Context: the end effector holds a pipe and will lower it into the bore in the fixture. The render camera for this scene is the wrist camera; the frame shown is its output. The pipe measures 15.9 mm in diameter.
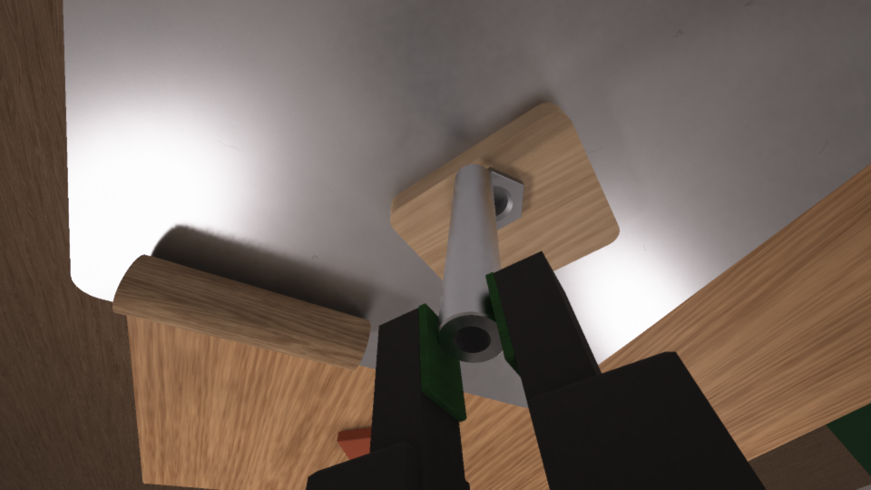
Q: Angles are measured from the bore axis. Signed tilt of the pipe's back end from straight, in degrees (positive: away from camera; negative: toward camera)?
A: -9°
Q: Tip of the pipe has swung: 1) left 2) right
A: 2
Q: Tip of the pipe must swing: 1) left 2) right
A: 1
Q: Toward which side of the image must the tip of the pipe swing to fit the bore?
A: Left
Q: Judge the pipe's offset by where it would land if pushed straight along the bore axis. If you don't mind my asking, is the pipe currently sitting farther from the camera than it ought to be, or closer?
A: closer
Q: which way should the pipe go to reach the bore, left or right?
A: right
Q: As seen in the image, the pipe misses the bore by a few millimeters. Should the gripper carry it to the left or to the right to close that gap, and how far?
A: To the right, 4.5 mm
